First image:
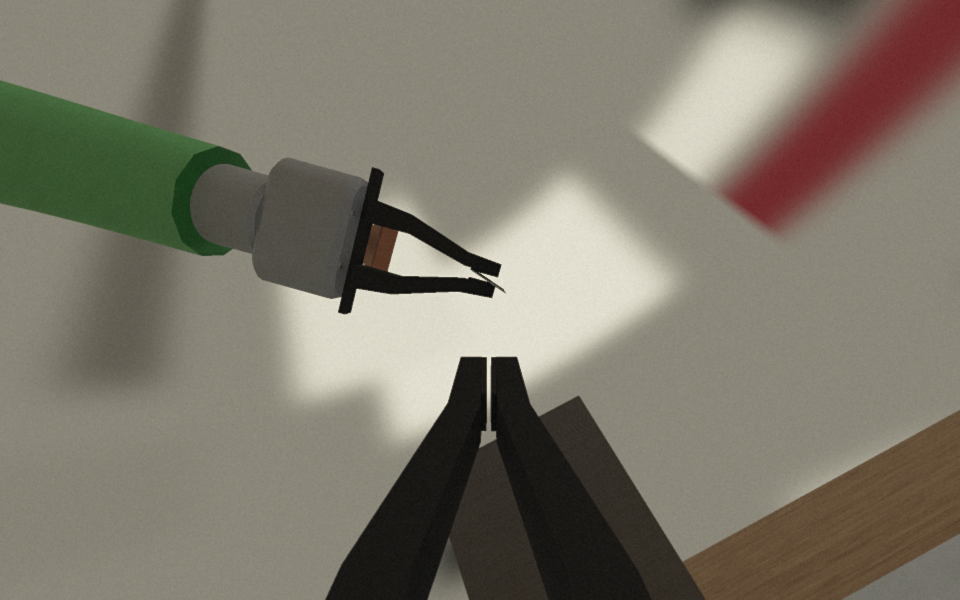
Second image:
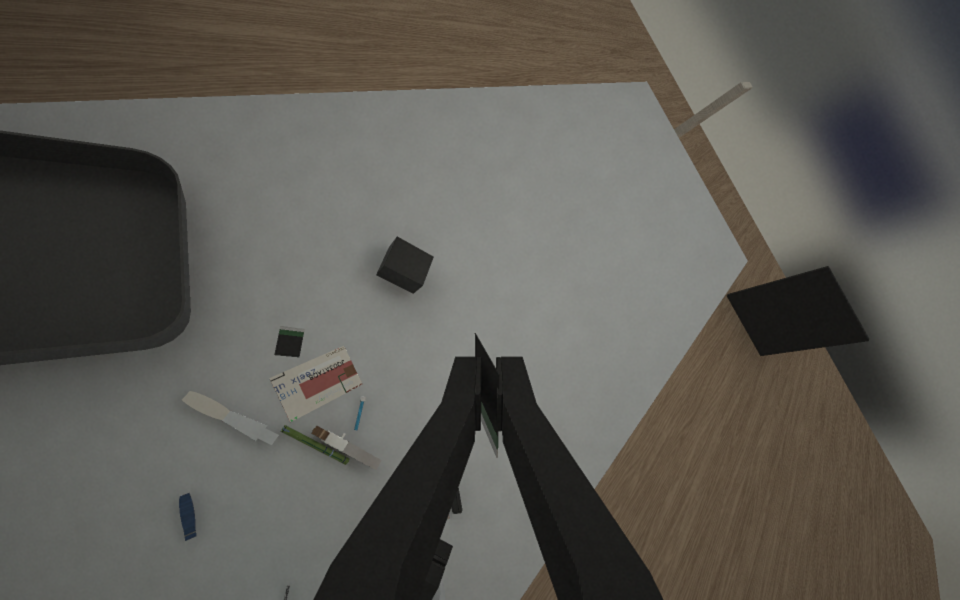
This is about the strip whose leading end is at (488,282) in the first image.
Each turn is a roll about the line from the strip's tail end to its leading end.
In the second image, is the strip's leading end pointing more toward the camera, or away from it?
Away
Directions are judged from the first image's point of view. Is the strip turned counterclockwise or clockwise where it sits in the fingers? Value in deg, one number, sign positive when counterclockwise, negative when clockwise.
-19
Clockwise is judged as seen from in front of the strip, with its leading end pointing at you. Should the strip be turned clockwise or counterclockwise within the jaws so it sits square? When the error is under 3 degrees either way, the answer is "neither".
Counterclockwise
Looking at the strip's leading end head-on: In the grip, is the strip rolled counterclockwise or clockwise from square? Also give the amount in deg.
Clockwise, 19 degrees
